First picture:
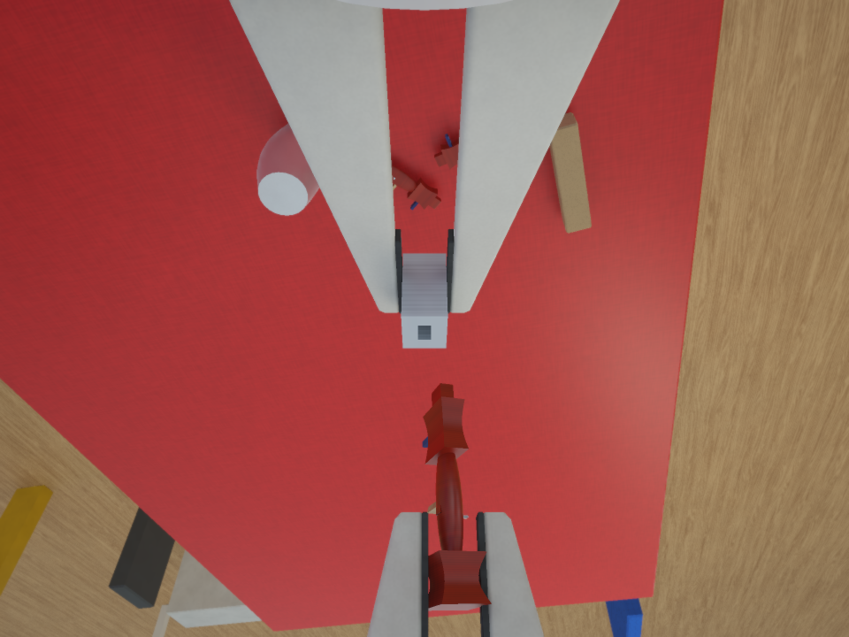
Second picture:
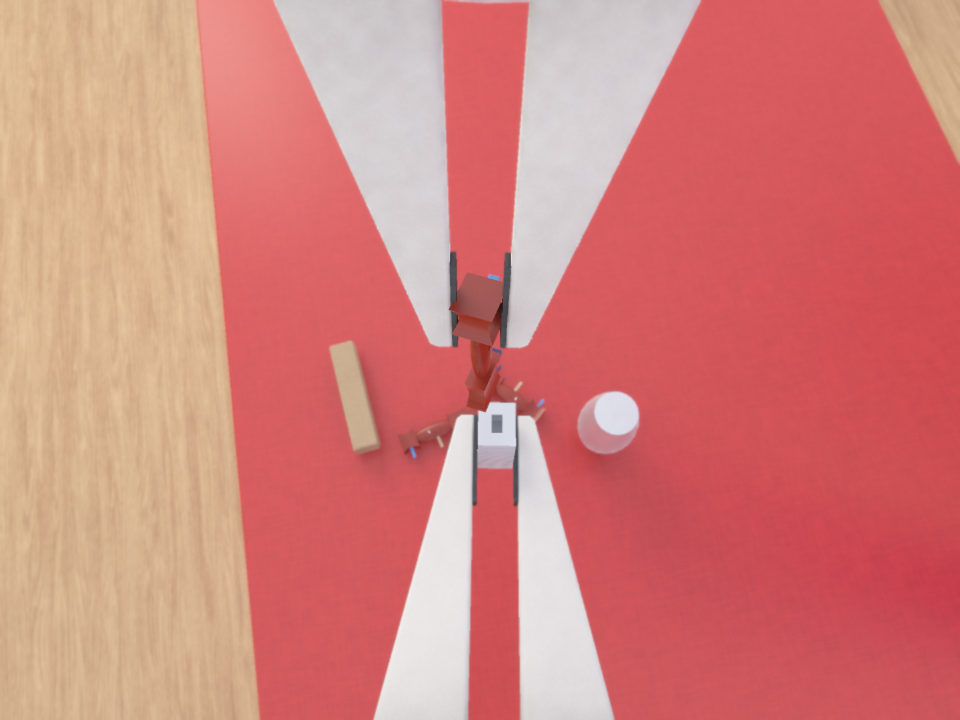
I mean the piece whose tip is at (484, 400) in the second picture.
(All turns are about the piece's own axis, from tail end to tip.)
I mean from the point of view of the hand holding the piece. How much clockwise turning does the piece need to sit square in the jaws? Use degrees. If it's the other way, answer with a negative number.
-20

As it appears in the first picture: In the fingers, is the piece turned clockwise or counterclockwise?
clockwise

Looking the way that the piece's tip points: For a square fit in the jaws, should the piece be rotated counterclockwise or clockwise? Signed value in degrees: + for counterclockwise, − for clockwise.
20

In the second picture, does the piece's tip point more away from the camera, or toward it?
away

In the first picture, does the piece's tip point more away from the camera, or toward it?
away

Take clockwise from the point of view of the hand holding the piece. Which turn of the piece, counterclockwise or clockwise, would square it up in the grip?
counterclockwise
